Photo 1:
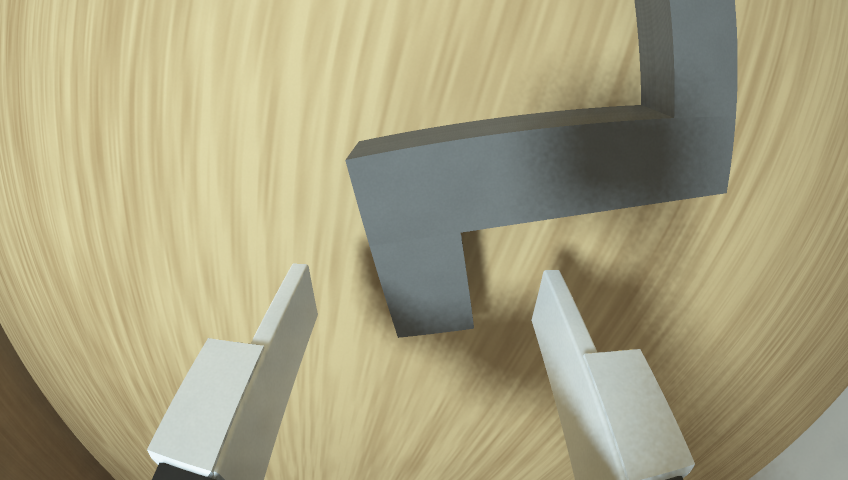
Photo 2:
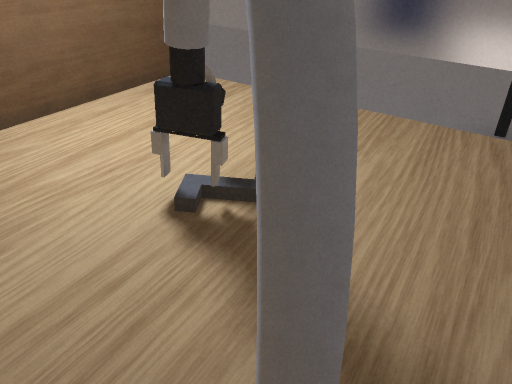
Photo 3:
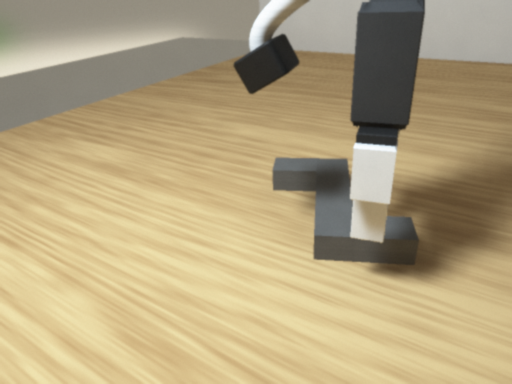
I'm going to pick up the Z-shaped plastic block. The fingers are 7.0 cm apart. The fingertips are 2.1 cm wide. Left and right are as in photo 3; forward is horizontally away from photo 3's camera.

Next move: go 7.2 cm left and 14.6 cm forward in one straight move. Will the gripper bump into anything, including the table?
No.
